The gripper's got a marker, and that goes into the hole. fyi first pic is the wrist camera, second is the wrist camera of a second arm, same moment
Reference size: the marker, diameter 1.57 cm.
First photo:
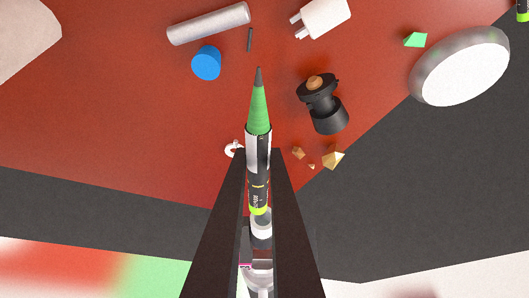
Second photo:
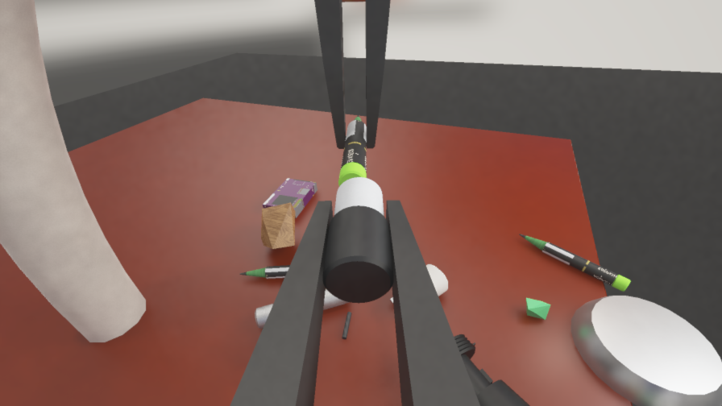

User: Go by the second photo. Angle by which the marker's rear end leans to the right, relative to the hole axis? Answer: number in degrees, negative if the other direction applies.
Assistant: 1

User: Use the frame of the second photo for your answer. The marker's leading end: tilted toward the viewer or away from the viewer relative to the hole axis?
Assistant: toward

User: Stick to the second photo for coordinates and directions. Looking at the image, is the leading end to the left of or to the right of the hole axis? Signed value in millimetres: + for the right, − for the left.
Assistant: -4.2

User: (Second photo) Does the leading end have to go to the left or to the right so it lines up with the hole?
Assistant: right

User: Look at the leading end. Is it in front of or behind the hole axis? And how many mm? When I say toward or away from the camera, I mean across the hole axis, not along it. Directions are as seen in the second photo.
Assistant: behind, 2.5 mm

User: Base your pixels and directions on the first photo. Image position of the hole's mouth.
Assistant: (262, 217)

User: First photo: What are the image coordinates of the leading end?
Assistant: (258, 207)

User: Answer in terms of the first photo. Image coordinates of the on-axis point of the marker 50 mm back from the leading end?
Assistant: (258, 171)

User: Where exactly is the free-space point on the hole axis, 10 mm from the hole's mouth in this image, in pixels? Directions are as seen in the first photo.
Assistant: (262, 212)

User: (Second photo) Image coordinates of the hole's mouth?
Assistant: (359, 196)

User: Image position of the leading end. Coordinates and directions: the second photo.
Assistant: (352, 183)

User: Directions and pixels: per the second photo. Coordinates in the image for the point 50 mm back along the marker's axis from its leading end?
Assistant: (355, 149)

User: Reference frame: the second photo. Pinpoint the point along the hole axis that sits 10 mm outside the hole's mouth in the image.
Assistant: (359, 186)

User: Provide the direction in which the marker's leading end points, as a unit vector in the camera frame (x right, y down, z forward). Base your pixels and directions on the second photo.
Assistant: [-0.02, 0.54, -0.84]

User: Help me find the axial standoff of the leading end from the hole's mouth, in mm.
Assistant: 15.9 mm

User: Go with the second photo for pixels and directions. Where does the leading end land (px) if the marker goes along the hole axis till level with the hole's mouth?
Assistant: (351, 200)

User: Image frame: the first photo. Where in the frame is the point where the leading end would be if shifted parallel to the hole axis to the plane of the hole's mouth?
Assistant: (258, 214)

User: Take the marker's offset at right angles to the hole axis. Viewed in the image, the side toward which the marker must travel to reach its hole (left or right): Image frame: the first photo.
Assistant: Right
